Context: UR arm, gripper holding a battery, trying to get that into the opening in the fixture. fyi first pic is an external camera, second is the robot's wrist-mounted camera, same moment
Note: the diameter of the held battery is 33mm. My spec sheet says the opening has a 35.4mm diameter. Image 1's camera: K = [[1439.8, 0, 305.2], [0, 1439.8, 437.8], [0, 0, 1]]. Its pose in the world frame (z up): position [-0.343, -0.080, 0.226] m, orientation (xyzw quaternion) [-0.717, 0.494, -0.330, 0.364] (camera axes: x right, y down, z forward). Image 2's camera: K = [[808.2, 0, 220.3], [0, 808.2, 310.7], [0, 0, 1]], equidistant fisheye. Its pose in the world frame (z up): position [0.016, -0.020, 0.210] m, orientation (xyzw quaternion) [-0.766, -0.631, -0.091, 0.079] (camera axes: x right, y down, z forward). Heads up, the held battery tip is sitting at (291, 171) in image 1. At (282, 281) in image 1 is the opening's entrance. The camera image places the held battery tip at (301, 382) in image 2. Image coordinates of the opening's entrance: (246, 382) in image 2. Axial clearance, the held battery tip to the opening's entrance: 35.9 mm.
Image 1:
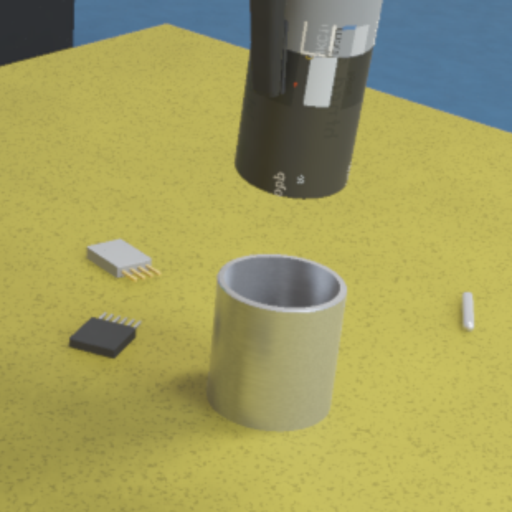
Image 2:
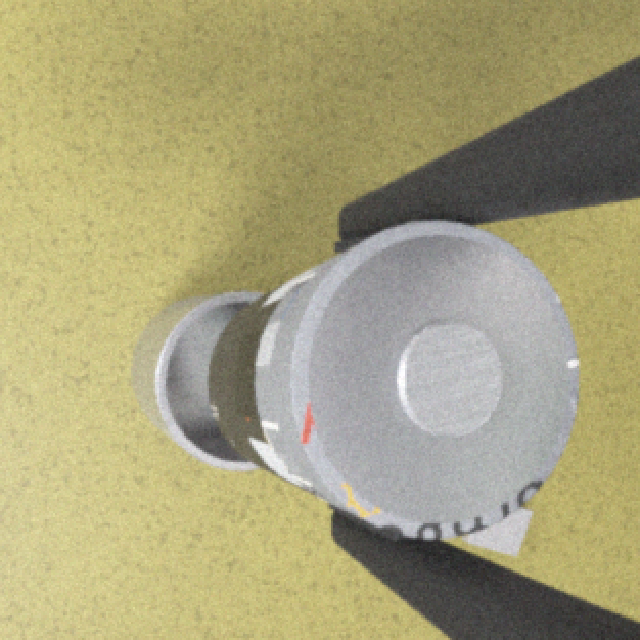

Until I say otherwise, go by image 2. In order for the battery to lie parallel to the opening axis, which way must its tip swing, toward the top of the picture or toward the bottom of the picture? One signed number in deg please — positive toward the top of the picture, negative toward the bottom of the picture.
3
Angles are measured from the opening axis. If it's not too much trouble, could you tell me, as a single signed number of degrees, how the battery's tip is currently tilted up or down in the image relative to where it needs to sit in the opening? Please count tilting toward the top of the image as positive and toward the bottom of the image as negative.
-3°
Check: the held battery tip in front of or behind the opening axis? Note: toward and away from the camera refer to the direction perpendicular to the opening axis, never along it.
in front
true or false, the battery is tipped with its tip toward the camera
false
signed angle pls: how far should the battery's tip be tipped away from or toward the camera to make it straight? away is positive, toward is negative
-6°
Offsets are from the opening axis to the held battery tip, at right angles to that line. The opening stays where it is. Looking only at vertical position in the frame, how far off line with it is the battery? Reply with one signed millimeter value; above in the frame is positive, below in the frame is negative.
+2.7 mm
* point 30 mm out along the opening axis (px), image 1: (293, 188)
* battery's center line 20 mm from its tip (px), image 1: (301, 107)
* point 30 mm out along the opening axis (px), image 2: (290, 395)
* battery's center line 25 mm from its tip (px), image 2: (343, 381)
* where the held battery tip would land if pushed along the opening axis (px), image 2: (245, 369)
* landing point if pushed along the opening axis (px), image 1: (278, 284)
